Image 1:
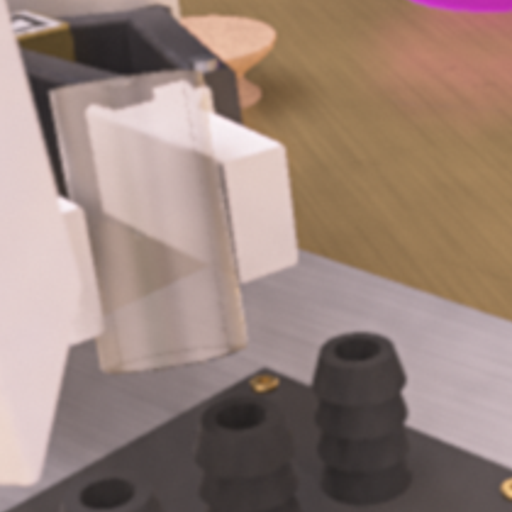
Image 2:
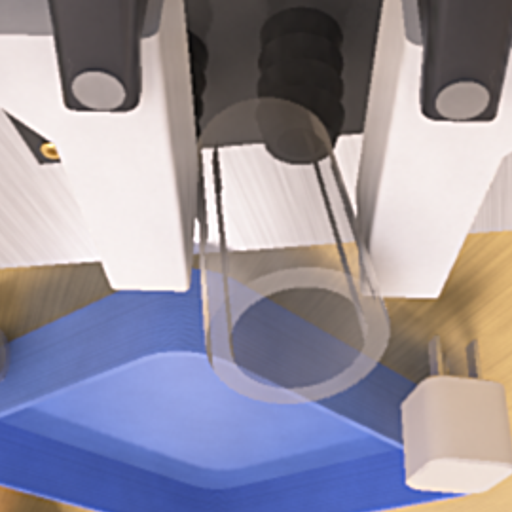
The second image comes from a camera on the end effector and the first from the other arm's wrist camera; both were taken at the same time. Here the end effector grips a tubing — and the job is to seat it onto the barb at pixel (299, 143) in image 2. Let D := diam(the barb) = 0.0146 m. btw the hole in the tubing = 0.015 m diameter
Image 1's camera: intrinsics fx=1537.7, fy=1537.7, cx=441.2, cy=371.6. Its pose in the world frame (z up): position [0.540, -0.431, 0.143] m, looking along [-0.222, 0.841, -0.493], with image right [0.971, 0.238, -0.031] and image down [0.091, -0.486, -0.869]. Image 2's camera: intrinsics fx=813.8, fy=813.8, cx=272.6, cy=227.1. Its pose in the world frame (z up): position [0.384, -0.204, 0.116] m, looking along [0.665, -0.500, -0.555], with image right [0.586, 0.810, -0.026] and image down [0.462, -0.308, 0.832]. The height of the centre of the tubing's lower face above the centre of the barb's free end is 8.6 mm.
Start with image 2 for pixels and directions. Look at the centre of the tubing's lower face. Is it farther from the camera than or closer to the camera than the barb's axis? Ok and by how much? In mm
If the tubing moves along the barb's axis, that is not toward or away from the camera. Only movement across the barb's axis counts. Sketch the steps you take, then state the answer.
Image 2: leading end at (263, 159), barb at (299, 143)
Image 1: leading end at (175, 358), barb at (241, 416)
Let g be the gap along the axis, d the offset away from image 2's camera, and s the offset to the right in image 2
s ≈ -5.5 mm
In image 2 it looks 2.4 mm out along the axis: 0.77 g + 0.64 d + 0.02 s = 2.4
In image 1 it looks 8.9 mm out along the axis: 0.86 g - 0.44 d + 0.26 s = 8.9
Solving: g = 8.7 mm, d = -6.5 mm
=> closer, 6.5 mm
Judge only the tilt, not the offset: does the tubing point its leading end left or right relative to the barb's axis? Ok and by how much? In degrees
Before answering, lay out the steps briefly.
Leading end at (263, 159)
30 mm back along its center line: (289, 293)
If it were straight, that would be at (255, 347)
The difference has a component of 33.1 px right
At about 8.31 px/mm, that's 33.1 / 8.31 = 4.0 mm
Its back end leans asin(4.0 / 30) = 8° that way, so its leading end points left
=> left, 8°
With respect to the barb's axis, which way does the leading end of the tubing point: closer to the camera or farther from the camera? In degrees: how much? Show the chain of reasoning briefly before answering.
If it were straight, the tubing would be seen about 52° from end-on
It's seen about 32° from end-on
Its back end leans 52 - 32 = 20° closer to the camera, so its leading end points farther from the camera
=> farther, 20°
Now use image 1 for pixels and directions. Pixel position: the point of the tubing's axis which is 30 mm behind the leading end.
(136, 140)
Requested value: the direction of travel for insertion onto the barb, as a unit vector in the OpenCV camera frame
[0.03, 0.87, 0.49]
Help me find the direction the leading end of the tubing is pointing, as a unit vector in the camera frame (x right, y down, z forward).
[0.15, 0.98, 0.15]
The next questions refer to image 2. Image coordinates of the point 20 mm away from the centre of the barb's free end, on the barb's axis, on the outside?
(298, 250)
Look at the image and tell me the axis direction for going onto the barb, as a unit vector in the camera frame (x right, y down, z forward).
[0.03, -0.83, 0.55]
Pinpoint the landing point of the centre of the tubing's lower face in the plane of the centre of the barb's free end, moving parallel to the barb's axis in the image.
(265, 114)
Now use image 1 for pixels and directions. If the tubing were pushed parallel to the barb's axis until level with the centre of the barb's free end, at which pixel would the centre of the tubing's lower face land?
(182, 412)
